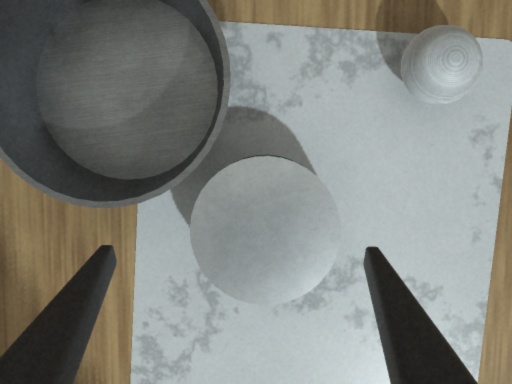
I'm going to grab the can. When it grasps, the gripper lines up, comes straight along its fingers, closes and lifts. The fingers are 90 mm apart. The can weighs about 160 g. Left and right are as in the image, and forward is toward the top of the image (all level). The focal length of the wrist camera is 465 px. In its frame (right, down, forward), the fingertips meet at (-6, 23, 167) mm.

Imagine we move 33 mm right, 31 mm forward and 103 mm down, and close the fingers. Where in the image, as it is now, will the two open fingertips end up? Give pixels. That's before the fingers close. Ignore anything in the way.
(229, 159) and (387, 159)

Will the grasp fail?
Yes

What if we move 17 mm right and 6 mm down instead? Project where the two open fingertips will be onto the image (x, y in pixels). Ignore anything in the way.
(164, 250) and (407, 252)

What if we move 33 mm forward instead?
(112, 161) and (366, 162)
